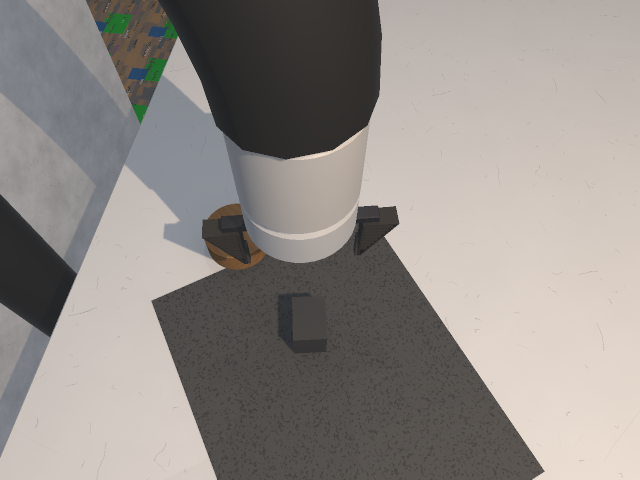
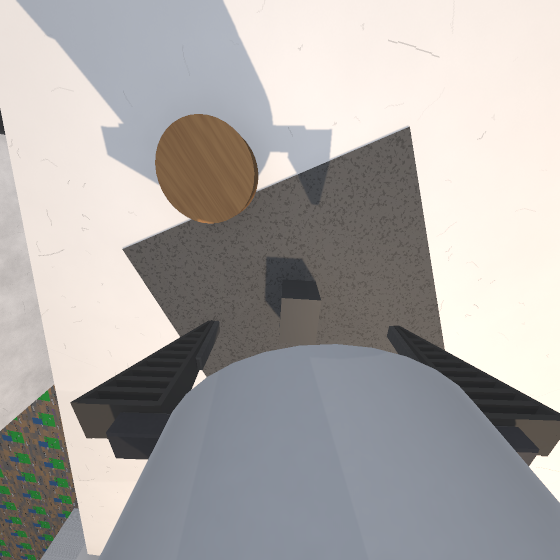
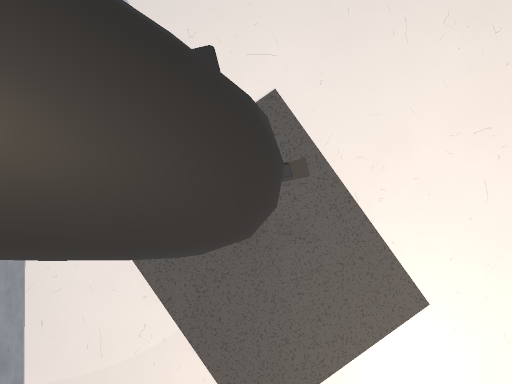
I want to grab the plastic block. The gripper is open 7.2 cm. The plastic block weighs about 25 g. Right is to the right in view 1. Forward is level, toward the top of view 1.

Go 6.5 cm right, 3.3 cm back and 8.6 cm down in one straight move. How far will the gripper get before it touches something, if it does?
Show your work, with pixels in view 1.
Path of the gripper's tip: (302, 256) to (383, 341)
Height above the table: 7.8 cm to -0.7 cm
After 6.3 cm, a finger hits the plastic block at (301, 314).
Answer: About 6.3 cm
